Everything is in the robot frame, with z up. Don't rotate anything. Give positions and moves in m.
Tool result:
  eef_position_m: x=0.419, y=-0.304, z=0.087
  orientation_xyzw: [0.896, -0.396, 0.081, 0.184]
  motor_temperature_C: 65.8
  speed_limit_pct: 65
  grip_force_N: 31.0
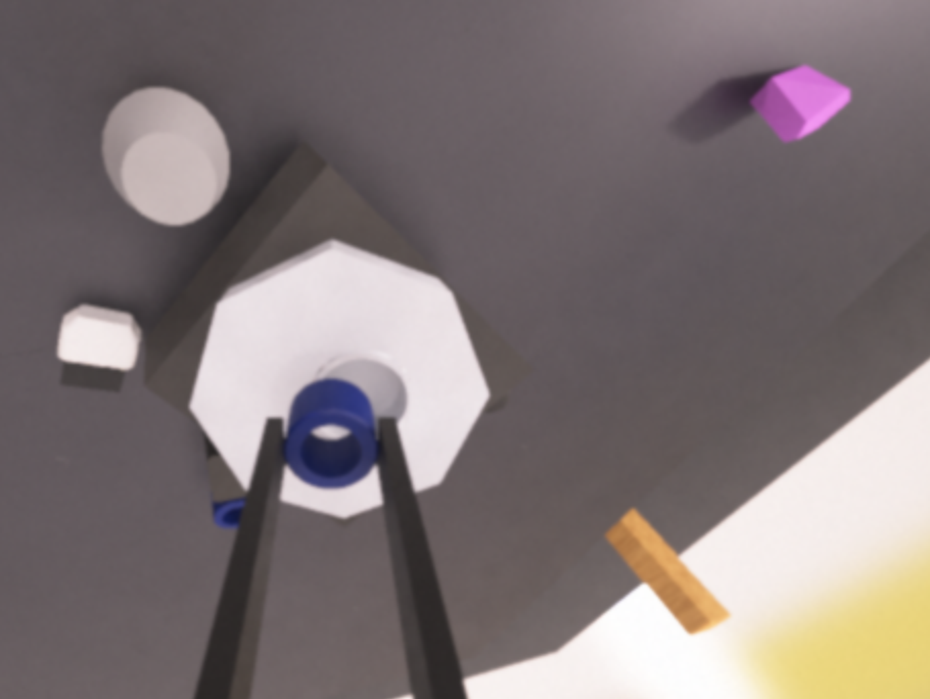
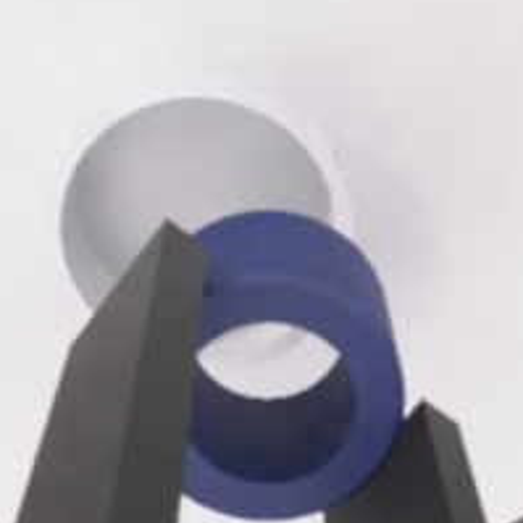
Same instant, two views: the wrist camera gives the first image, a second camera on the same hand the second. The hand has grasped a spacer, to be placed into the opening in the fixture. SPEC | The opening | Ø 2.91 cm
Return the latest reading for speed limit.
65%

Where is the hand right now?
x=0.419, y=-0.304, z=0.087
